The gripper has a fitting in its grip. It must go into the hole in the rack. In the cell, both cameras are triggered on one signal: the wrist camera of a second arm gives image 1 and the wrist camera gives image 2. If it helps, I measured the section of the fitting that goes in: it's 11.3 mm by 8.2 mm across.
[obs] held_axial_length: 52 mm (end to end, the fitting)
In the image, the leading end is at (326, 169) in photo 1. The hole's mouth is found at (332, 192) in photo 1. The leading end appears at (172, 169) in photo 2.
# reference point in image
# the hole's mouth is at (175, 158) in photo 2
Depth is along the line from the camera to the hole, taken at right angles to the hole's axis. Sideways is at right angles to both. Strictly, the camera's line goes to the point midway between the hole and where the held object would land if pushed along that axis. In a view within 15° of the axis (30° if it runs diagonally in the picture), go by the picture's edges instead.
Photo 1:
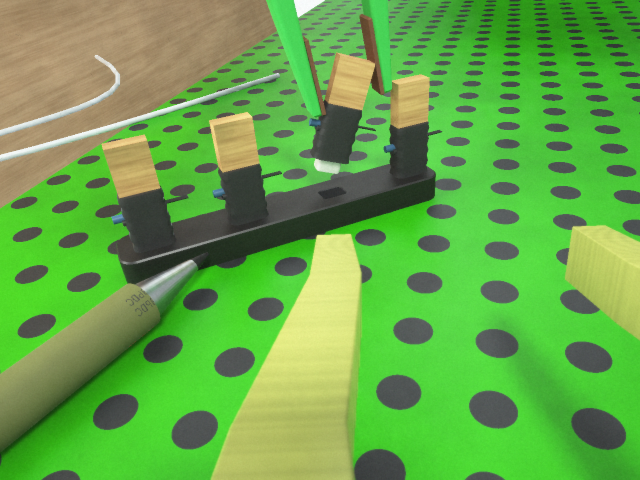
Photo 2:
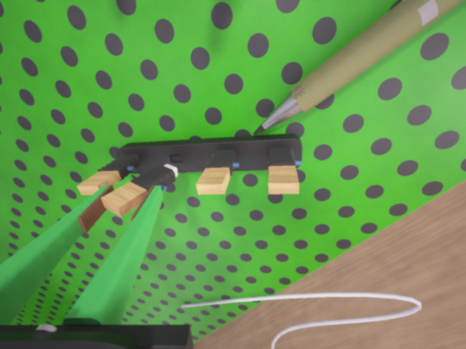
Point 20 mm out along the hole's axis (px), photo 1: (329, 153)
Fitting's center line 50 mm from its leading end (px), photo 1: (354, 62)
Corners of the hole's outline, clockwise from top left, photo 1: (317, 191), (339, 185), (347, 192), (324, 199)
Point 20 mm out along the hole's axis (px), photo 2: (164, 170)
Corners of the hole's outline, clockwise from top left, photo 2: (167, 154), (180, 153), (183, 163), (170, 163)
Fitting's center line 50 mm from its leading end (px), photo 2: (113, 205)
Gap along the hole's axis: 10.0 mm
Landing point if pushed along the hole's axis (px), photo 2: (177, 164)
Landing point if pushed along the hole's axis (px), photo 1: (327, 188)
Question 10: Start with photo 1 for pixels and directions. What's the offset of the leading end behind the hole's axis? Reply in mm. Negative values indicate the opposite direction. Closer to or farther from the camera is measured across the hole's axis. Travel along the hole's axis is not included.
+4.4
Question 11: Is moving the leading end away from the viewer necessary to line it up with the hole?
No
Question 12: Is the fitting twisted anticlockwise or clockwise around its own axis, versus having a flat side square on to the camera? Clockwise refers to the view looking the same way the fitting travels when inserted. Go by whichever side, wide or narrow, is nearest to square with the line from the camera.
Anticlockwise
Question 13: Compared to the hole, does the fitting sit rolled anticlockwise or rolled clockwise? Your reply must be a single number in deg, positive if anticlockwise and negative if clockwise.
-11.2
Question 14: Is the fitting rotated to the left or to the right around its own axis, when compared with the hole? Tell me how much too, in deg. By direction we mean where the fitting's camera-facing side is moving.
Left, 11.2°
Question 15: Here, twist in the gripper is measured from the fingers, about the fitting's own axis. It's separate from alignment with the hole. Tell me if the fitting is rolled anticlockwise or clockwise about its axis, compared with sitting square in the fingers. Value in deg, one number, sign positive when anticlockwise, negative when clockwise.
-3.6
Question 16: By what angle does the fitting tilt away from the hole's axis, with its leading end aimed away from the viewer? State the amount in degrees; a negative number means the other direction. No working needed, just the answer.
-6.7
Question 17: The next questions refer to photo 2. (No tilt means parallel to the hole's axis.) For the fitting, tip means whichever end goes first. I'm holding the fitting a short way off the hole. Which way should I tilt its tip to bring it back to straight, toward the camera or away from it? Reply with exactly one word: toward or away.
away
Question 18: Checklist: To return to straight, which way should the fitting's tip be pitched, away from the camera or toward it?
The tip should be pitched 14.7° away from the camera.
